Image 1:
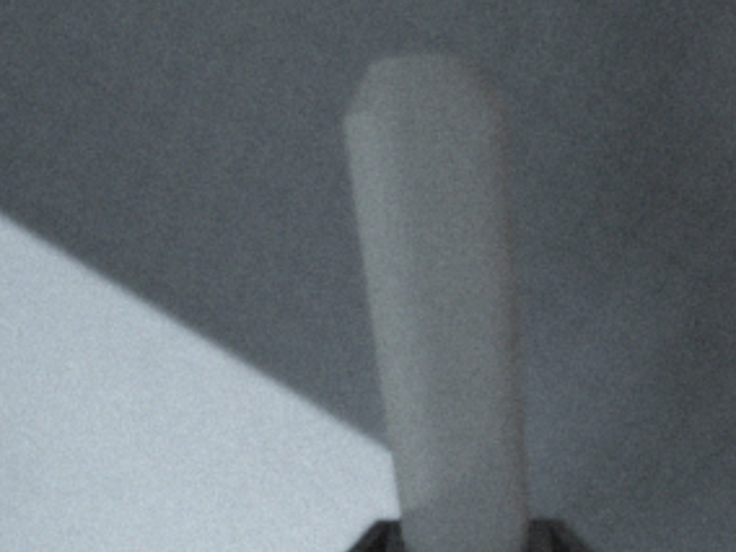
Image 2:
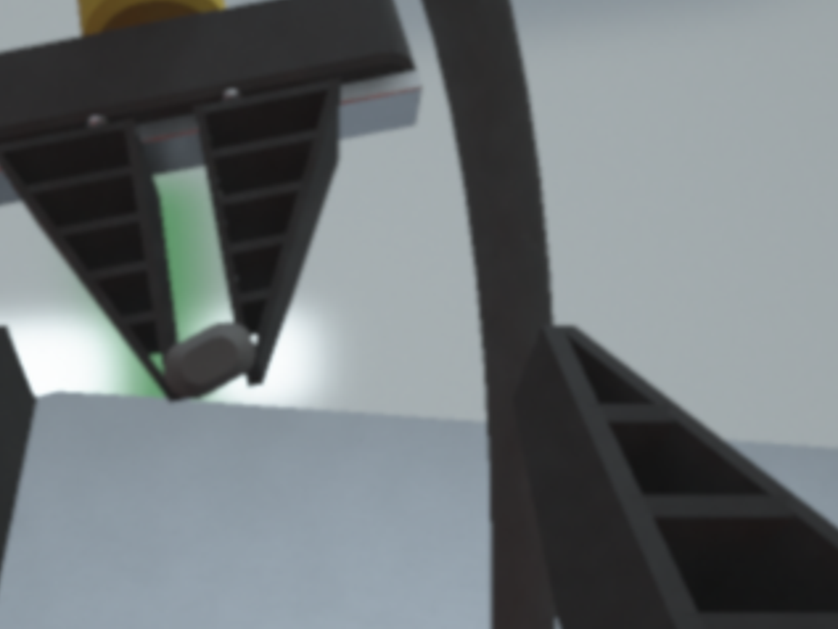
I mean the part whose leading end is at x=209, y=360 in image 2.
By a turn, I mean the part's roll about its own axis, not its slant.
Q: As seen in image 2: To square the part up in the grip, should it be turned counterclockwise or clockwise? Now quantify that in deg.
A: 18° clockwise
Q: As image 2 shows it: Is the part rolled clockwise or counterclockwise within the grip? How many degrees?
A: 18° counterclockwise
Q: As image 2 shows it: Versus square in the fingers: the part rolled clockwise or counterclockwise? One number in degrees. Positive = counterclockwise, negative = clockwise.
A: 18
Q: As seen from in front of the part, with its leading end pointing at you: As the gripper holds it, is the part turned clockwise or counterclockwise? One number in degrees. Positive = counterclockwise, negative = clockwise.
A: 18
